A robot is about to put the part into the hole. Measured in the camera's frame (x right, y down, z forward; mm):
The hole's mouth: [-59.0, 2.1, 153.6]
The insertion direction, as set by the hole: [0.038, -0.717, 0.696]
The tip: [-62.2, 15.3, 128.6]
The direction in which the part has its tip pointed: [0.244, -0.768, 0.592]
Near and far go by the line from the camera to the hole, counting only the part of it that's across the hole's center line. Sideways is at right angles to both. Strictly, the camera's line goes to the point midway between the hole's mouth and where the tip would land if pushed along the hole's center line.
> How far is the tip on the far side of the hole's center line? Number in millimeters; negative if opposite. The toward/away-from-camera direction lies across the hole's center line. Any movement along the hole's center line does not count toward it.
-6
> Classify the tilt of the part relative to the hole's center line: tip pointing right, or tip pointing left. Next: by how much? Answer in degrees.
7° right
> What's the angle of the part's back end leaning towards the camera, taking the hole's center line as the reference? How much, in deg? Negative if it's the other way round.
-12
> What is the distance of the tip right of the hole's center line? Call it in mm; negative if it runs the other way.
-6
